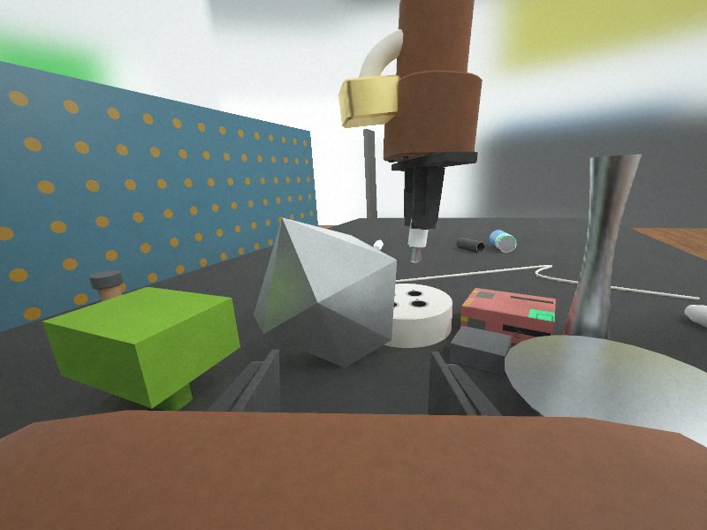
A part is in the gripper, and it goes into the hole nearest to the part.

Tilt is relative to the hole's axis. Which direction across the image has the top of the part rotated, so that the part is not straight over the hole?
Right
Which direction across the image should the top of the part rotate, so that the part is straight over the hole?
Left
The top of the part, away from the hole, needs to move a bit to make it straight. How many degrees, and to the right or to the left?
8° to the left
